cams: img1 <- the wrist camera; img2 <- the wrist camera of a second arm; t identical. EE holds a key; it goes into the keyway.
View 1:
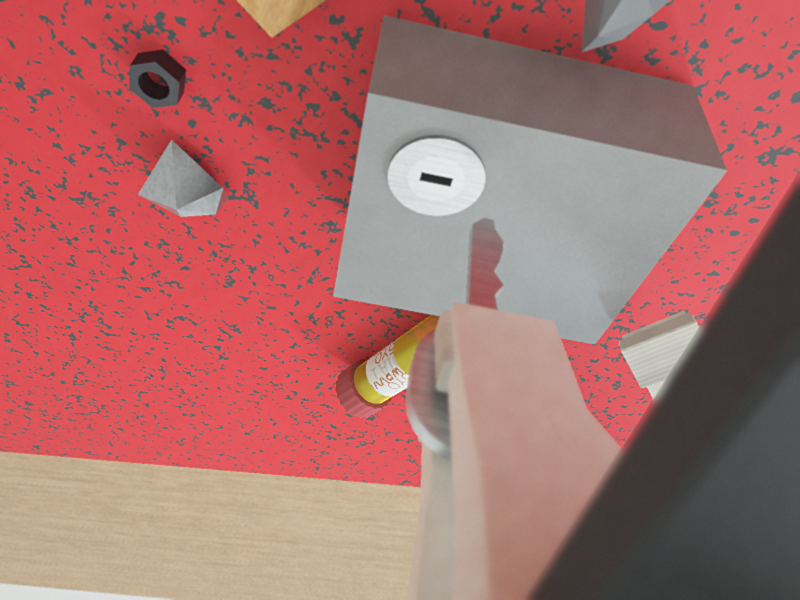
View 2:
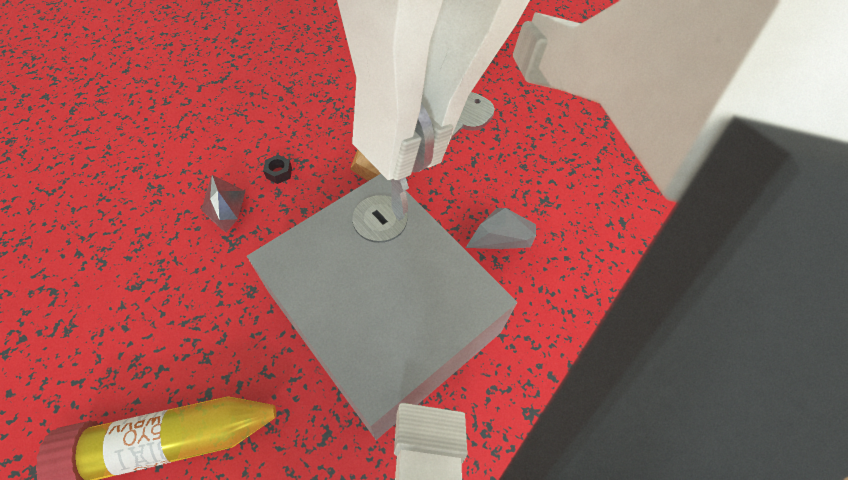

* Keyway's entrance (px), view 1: [436, 179]
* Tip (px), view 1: [487, 222]
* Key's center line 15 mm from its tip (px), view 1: [486, 269]
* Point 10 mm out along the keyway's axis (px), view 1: [434, 208]
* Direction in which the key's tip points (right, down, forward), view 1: [0.11, -0.73, 0.67]
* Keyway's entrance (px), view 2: [379, 217]
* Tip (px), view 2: [399, 217]
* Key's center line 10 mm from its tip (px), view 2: [400, 201]
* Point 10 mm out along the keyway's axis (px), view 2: [378, 203]
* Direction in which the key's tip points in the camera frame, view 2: [-0.04, 0.56, 0.83]
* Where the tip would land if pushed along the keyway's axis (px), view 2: [400, 234]
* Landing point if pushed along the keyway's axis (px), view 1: [486, 185]
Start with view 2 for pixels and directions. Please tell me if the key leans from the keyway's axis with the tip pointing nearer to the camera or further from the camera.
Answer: Nearer
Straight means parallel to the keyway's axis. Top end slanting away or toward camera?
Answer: away
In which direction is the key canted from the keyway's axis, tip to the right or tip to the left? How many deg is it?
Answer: 1 degree left
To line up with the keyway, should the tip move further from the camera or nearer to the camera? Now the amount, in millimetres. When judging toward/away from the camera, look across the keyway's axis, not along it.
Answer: 8.9 mm further
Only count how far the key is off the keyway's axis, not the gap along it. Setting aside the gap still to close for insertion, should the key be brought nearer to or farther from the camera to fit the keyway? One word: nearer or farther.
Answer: farther
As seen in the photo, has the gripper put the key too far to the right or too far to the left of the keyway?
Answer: It has put it too far to the right.
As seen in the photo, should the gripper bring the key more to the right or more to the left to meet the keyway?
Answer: It should bring it more to the left.
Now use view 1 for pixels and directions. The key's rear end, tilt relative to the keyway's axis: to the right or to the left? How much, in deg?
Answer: 1 degree left
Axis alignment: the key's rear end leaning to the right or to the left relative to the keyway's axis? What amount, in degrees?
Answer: 1 degree left
